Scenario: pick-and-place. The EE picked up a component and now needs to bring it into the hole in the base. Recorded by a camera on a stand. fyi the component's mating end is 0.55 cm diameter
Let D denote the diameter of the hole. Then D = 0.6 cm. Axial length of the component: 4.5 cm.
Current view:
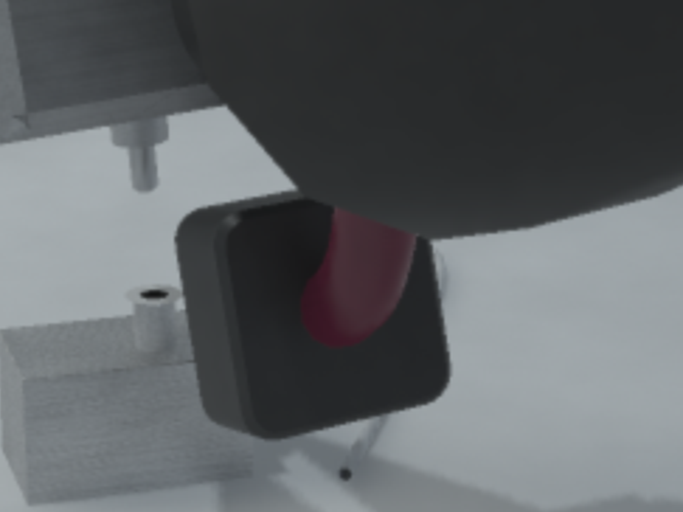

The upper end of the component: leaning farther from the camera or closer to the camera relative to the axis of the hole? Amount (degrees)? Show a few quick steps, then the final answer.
Tip at (145,189)
10 mm back along its center line: (140,143)
If it were straight, that would be at (144,142)
The difference has a component of 0.5 px closer to the camera
At about 1.4 px/mm, that's 0.5 / 1.4 = 0.4 mm
Its upper end leans asin(0.4 / 10) = 2° that way, so its tip points farther from the camera
So: Closer, 2°
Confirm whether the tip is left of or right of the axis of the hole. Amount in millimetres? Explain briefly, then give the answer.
Tip at (145,189), hole at (154,294)
Gap along the axis ≈ 22.0 mm
Pushed straight in, it lands at (148,290)
Its miss has a component of 5.9 px left
Scale that way ≈ 4.84 px/mm
Offset = 5.9 / 4.84 = 1.2 mm
So: Left, 1.2 mm
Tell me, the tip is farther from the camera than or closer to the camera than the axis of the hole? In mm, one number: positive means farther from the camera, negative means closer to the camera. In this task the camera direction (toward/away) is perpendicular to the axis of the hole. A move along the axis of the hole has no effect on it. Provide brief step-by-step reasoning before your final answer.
Tip at (145,189), hole at (154,294)
Gap along the axis ≈ 22.0 mm
Pushed straight in, it lands at (148,290)
Its miss has a component of 4.6 px farther from the camera
Scale that way ≈ 1.66 px/mm
Offset = 4.6 / 1.66 = 2.8 mm
So: 2.8
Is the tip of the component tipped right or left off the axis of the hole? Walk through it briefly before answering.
Tip at (145,189)
10 mm back along its center line: (140,143)
If it were straight, that would be at (144,142)
The difference has a component of 3.9 px left
At about 4.94 px/mm, that's 3.9 / 4.94 = 0.8 mm
Its upper end leans asin(0.8 / 10) = 5° that way, so its tip points right
So: Right
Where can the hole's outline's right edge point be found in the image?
(168,294)
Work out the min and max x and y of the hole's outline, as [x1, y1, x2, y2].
[139, 289, 168, 299]
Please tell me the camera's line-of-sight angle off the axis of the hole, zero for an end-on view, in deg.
70°
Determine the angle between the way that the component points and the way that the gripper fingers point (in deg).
74°
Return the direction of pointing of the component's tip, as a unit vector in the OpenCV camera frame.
[0.05, 0.93, 0.36]
